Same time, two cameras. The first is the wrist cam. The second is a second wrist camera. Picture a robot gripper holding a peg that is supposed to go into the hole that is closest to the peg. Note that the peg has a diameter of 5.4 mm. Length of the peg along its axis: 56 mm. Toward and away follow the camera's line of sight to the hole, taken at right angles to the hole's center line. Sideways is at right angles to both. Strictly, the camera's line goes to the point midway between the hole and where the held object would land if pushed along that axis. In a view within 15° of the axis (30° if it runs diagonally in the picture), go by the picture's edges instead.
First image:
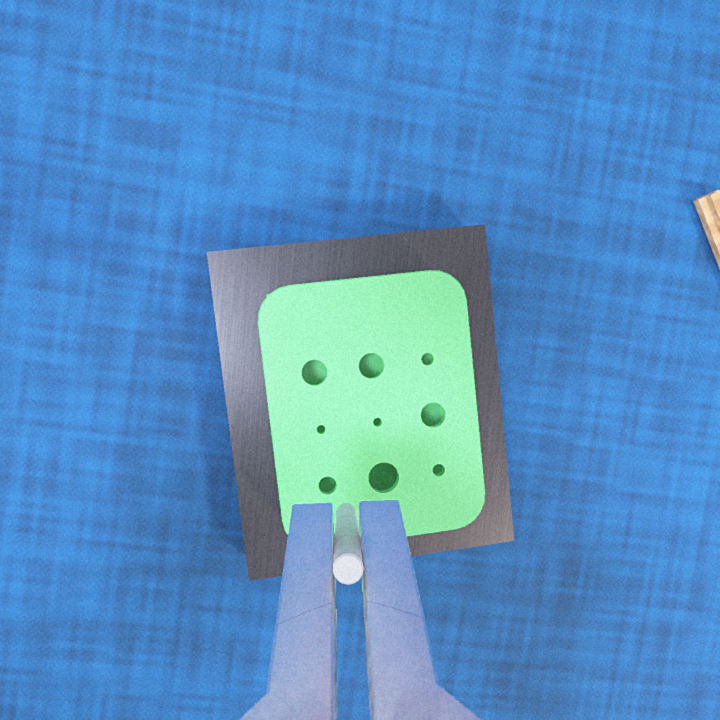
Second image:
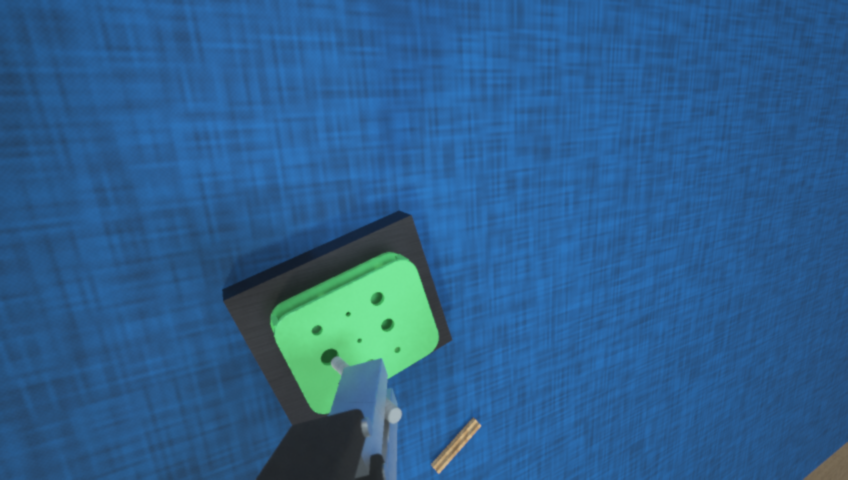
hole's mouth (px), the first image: [327, 485]
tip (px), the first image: [346, 512]
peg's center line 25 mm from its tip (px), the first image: [346, 532]
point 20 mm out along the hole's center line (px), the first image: [332, 504]
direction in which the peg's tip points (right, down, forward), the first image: [-0.02, 0.06, 1.00]
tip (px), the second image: [336, 362]
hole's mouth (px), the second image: [317, 330]
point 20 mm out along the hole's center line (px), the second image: [326, 347]
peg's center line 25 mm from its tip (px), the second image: [358, 382]
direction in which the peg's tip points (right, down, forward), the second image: [-0.54, -0.08, 0.84]
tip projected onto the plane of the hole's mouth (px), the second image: [320, 334]
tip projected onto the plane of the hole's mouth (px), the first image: [336, 482]

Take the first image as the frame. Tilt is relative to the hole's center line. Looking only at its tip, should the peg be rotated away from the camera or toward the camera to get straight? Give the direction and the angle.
Toward the camera, 8.5°

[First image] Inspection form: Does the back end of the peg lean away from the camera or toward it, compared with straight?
The back end leans 8.5° toward the camera.

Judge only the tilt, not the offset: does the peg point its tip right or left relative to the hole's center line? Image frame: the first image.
right

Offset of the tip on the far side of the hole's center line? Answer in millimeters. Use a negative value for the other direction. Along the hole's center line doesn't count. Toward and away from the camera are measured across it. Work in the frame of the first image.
-0.2

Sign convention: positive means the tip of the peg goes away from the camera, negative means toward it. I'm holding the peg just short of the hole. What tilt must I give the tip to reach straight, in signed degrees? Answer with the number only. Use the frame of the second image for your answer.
-3.8

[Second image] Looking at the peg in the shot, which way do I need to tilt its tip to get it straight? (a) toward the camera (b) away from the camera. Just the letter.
a
